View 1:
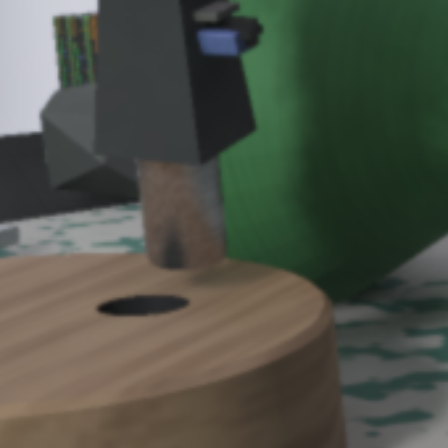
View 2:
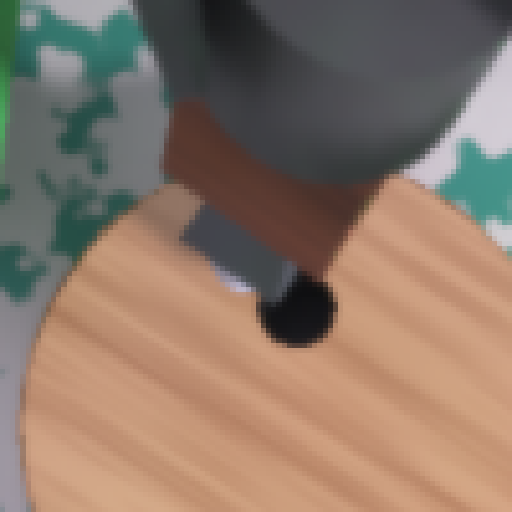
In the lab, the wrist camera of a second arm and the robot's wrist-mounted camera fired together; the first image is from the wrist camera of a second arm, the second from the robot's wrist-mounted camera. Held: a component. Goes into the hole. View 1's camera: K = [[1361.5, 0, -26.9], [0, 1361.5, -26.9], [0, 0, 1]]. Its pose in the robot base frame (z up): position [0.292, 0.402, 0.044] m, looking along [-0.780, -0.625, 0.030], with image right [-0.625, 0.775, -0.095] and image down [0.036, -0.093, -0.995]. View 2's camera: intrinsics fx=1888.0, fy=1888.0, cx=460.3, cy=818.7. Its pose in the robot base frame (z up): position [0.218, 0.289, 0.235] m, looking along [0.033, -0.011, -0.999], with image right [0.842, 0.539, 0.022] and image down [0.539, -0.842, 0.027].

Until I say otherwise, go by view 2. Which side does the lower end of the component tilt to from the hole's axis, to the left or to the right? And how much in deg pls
11 deg left

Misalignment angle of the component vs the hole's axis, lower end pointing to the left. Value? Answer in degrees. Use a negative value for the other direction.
+11

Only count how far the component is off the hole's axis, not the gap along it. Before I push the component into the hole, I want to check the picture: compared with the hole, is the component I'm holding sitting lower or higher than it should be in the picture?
higher

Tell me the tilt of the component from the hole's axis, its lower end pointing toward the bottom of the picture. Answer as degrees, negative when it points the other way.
0

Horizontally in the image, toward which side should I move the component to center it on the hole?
The right.
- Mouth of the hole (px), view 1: (142, 305)
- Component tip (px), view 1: (187, 255)
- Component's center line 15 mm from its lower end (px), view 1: (173, 115)
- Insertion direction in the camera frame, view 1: [0.10, 0.99, -0.03]
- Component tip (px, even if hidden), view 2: (245, 256)
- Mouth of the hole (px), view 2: (296, 308)
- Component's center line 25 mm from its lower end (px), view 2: (271, 191)
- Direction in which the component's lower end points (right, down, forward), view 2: [-0.22, -0.03, 0.98]
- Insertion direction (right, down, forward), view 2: [-0.02, -0.03, 1.00]
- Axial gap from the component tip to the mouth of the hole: 4 mm
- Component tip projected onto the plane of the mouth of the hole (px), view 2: (248, 264)
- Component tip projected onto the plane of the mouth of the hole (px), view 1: (190, 289)

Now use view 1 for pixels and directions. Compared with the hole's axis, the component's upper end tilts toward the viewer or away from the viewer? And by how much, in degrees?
11 deg toward

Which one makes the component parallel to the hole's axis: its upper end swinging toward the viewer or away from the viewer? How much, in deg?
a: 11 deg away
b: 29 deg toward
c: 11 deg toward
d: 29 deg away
a
